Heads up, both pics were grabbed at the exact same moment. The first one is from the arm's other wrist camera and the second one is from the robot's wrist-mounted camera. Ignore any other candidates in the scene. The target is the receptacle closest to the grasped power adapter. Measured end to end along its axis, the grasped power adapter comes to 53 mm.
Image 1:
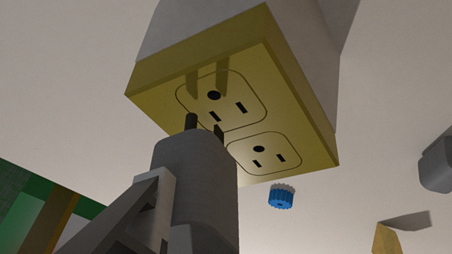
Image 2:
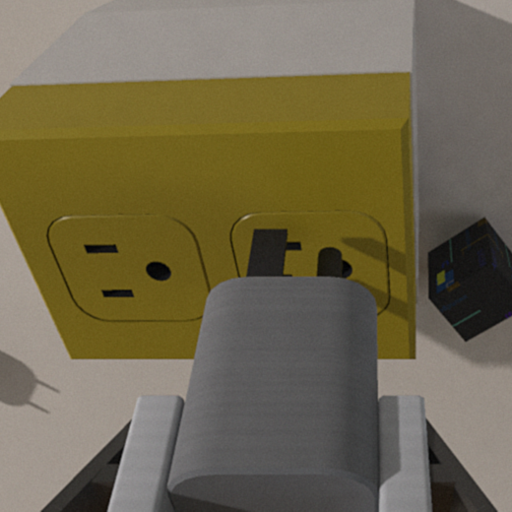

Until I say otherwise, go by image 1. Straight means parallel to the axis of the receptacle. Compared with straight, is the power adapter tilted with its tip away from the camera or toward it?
It's tilted with its tip away from the camera.

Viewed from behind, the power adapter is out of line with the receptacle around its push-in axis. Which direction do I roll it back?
Counterclockwise

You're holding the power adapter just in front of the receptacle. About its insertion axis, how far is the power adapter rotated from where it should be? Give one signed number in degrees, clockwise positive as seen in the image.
+4°

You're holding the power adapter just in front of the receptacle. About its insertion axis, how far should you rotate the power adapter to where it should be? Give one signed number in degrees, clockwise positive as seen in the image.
-4°

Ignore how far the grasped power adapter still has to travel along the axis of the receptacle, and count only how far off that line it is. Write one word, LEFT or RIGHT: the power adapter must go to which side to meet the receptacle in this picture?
RIGHT

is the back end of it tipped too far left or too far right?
right

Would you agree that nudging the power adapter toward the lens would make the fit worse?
No
